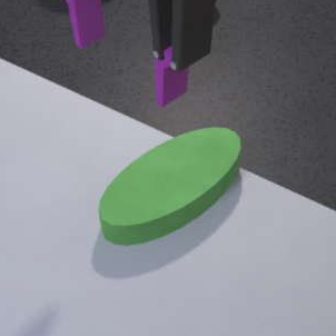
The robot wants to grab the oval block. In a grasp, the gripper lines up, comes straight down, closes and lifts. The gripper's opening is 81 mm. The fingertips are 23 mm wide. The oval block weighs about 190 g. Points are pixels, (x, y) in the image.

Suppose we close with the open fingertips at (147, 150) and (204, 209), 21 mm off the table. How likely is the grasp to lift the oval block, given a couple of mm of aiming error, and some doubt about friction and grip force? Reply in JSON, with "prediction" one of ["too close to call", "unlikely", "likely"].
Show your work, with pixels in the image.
Way in: clear.
The fingers overlap it by 7 mm from their tips.
Width at the pads: 65 mm
Once gripped, the pads press on it head-on.
Weight: about 190 g
Center of mass: (173, 183), 1 mm horizontally from the middle of where it's gripped
The pads can hold that.
Answer: {"prediction": "likely"}
